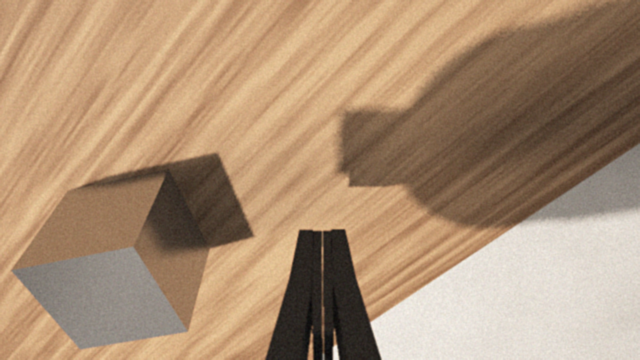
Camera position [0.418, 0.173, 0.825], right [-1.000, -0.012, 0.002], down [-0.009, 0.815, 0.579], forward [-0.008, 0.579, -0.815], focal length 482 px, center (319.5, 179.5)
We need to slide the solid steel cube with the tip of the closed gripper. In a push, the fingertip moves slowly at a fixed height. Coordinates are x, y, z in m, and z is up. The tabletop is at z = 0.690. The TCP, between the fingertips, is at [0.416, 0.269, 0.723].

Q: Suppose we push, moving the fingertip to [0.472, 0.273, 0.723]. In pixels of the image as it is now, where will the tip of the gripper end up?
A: [128, 256]

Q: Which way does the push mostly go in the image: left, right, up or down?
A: left

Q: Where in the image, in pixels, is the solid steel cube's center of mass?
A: [125, 258]

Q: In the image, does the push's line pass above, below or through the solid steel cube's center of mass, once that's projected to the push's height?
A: Above it

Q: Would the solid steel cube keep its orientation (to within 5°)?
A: No.
